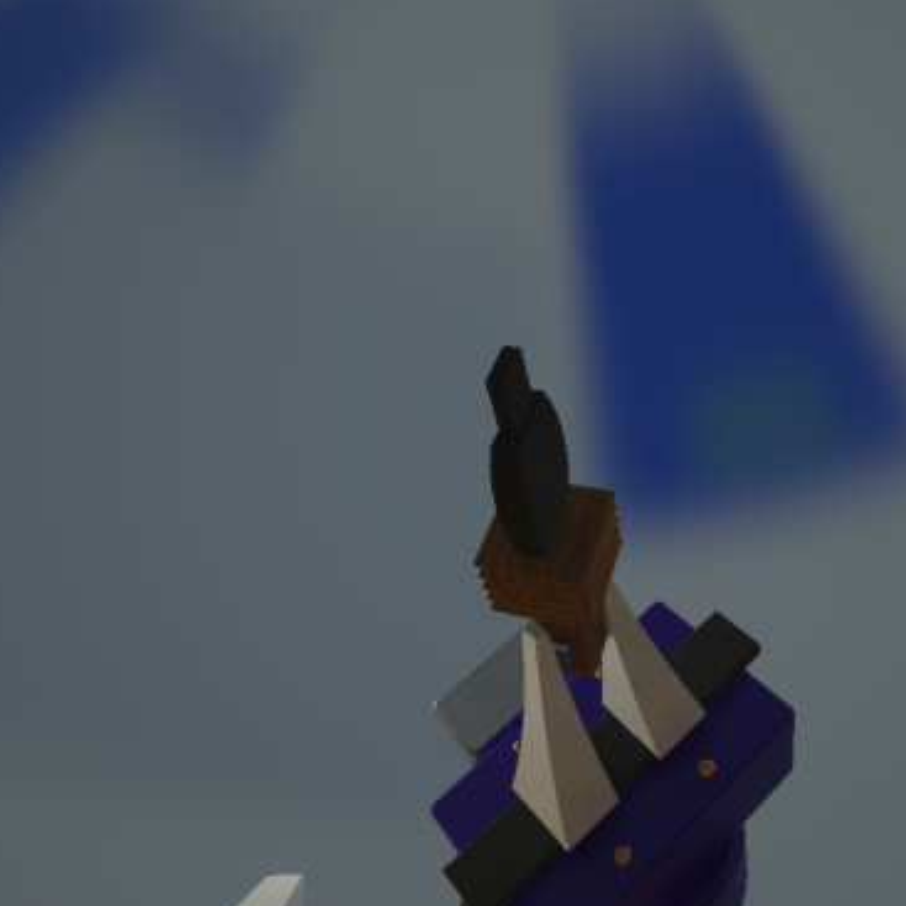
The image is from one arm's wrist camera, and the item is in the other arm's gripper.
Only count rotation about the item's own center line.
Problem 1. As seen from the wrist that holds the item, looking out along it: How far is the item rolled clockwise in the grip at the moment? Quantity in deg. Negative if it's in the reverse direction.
31

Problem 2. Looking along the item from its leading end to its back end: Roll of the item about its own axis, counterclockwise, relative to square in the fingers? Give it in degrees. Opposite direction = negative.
31

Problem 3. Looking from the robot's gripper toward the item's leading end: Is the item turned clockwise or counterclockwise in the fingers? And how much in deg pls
31 degrees clockwise

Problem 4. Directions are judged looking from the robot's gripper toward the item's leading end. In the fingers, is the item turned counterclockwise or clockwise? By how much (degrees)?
31 degrees clockwise
